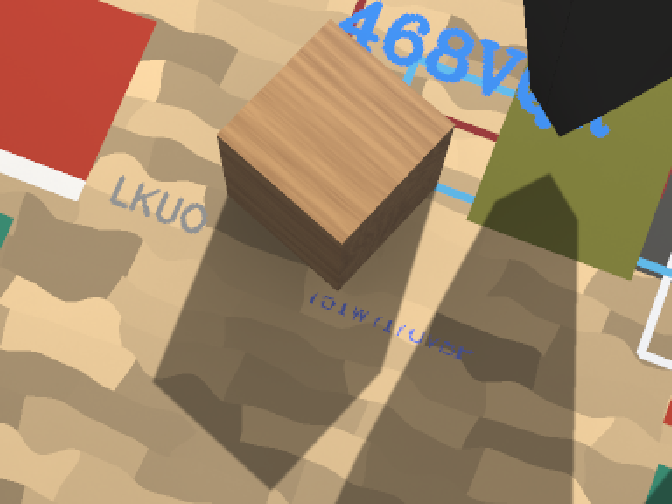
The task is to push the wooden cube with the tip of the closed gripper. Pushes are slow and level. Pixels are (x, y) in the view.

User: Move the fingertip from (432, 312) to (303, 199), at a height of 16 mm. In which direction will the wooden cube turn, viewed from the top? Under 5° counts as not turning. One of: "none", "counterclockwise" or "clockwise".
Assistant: clockwise
